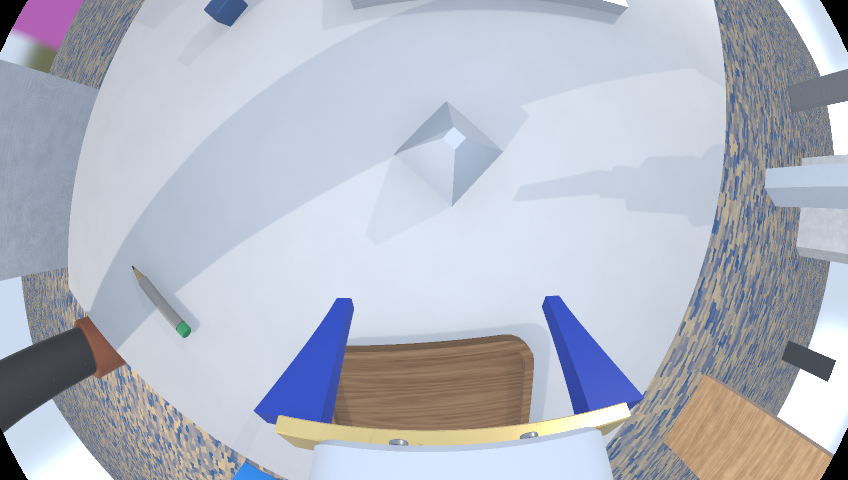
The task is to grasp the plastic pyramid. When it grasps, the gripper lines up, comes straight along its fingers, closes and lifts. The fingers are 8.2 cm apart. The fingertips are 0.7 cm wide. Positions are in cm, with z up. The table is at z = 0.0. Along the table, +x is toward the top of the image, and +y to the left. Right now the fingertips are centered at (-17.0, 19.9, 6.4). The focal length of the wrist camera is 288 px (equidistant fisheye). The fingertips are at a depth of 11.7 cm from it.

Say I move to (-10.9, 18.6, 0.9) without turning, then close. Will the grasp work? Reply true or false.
false
